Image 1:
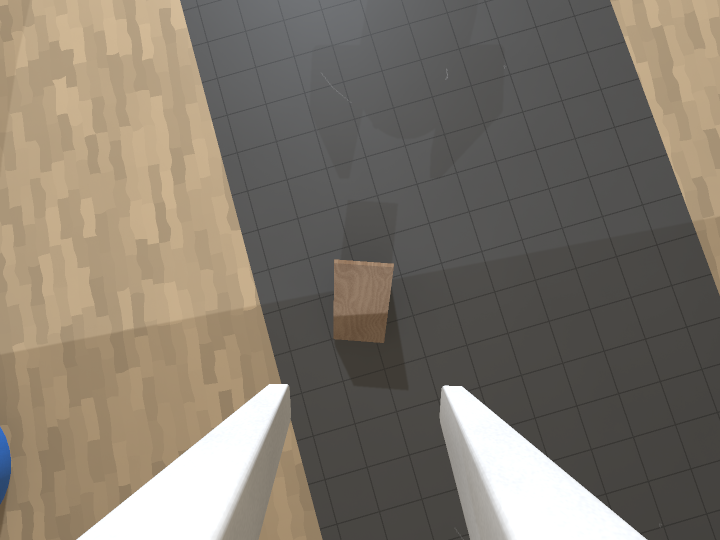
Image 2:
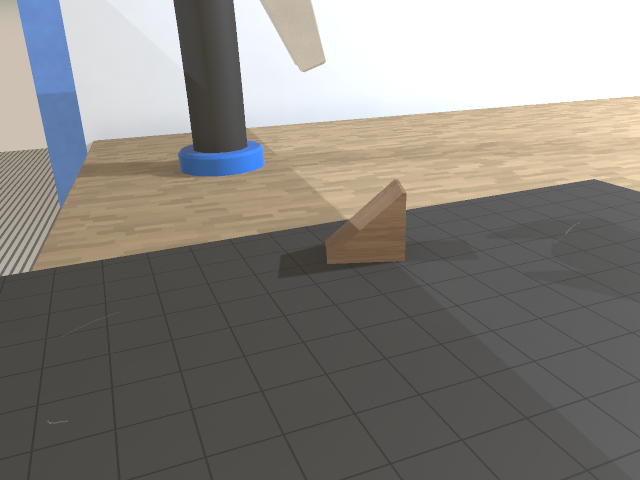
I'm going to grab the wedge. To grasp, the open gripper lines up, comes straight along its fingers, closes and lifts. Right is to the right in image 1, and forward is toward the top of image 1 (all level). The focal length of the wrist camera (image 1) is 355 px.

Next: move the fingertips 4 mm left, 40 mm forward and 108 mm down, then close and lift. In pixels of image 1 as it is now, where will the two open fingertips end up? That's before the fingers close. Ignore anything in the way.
[320, 287] and [396, 287]

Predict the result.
It's held firmly, and lifts cleanly.
